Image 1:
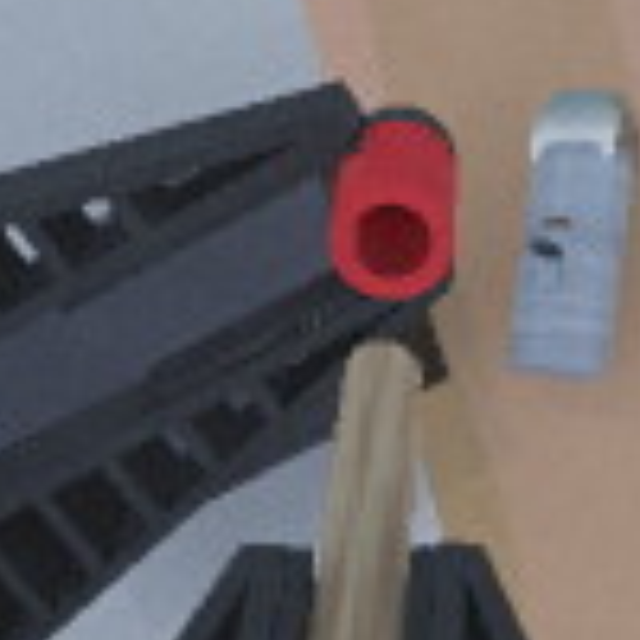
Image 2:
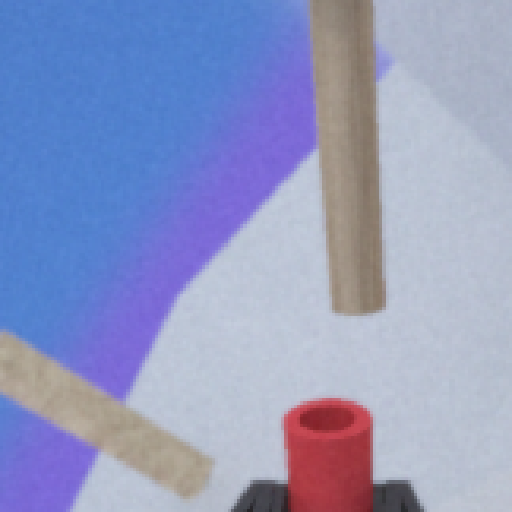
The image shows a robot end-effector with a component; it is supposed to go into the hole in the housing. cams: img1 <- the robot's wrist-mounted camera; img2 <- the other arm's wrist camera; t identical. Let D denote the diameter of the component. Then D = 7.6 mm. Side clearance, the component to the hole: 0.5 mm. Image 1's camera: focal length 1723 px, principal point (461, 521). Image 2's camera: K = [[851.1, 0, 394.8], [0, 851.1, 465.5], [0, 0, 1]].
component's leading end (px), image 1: (382, 376)
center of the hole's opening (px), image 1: (391, 241)
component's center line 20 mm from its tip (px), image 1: (373, 475)
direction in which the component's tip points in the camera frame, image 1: [0.00, -0.51, 0.86]
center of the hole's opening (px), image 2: (327, 418)
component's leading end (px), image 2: (358, 306)
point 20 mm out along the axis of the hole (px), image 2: (321, 290)
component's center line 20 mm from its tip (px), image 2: (349, 152)
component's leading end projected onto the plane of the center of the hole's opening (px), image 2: (360, 428)
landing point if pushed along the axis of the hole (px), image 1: (391, 292)

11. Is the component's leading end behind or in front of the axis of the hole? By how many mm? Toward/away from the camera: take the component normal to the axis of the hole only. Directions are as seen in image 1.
6 mm behind

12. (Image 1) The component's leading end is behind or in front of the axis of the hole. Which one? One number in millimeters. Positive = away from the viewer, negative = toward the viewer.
6

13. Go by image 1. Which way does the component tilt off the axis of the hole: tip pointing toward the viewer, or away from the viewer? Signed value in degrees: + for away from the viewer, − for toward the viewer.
3

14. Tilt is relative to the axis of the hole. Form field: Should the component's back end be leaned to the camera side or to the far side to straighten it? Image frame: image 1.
The back end should be leaned 3° to the far side.

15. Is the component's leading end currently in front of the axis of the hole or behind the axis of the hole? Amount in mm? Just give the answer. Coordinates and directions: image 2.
4 mm in front

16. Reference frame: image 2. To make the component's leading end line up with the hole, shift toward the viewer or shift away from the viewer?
away

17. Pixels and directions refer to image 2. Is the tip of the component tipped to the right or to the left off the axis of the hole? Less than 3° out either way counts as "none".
none
